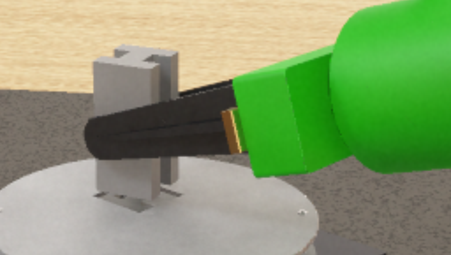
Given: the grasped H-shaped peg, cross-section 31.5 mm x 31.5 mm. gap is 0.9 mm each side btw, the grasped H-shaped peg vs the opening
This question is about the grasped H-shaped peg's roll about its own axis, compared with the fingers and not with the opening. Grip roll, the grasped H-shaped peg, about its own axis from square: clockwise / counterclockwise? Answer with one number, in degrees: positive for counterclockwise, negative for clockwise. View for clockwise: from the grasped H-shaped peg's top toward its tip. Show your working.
Across its tip, its midline runs from (111, 179) to (165, 189)
Square in the fingers, that would run from (116, 177) to (160, 192)
So it's rolled about 17° counterclockwise
=> 17
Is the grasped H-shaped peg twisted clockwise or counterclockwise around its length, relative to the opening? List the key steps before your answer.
Across its tip, its midline runs from (111, 179) to (165, 189)
Matched to the opening, that would run from (116, 177) to (160, 192)
So it's rolled about 17° counterclockwise
=> Counterclockwise
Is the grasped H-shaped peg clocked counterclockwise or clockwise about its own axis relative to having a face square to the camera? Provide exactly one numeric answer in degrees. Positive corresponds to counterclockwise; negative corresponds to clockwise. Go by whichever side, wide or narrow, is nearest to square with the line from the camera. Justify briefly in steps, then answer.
Across its tip, its midline runs from (111, 179) to (165, 189)
Square to the camera, that would run from (107, 185) to (168, 184)
So it's rolled about 27° clockwise
=> -27
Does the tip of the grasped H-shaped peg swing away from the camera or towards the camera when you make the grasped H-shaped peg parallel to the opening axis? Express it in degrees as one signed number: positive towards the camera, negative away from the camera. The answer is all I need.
1
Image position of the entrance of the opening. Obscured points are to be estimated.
(138, 195)
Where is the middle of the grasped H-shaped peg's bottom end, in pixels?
(138, 184)
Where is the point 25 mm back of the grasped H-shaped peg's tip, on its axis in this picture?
(137, 139)
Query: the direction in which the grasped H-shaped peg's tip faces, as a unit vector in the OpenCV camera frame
[0.03, 0.90, 0.44]
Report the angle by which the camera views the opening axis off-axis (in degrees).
68
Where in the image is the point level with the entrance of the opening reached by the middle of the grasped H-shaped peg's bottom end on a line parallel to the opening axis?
(138, 193)
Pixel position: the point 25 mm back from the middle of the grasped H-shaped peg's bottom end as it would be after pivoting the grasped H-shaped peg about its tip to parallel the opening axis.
(138, 138)
